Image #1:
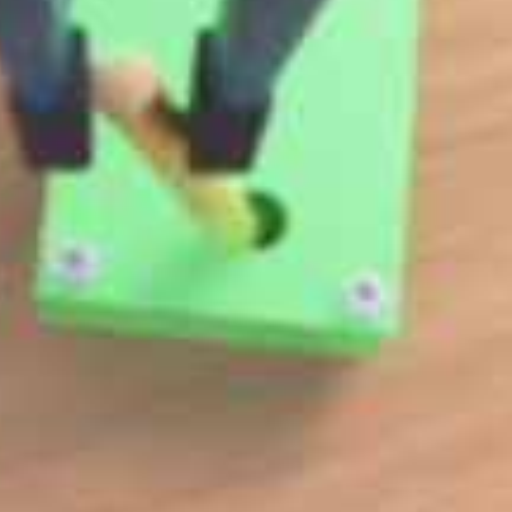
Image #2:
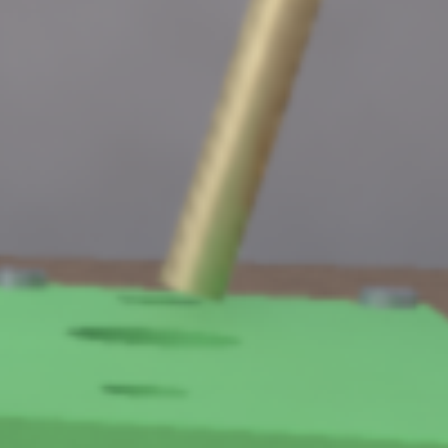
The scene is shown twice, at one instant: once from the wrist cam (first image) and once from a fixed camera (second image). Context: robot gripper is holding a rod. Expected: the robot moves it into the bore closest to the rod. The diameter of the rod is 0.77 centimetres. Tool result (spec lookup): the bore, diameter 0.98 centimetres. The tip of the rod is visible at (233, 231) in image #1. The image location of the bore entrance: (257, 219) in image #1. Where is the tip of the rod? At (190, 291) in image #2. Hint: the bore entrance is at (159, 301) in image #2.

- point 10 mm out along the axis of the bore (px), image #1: (263, 203)
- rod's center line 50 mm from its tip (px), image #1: (156, 129)
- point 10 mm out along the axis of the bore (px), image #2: (164, 212)
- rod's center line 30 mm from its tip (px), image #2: (274, 35)
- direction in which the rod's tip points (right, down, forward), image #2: [-0.29, 0.94, 0.18]
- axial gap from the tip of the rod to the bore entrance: 1 mm
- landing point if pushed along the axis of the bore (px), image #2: (190, 301)
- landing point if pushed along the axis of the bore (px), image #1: (233, 232)
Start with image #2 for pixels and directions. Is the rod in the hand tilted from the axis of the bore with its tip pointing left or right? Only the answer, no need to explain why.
left
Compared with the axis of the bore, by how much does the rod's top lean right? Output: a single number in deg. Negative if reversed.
14
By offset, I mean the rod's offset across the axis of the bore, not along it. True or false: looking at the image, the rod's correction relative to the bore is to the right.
False
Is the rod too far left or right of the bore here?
right
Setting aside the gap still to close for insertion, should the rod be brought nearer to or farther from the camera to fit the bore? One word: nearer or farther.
nearer
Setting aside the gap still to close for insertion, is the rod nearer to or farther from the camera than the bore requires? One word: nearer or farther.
farther
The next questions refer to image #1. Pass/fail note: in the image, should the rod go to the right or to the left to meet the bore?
To the right
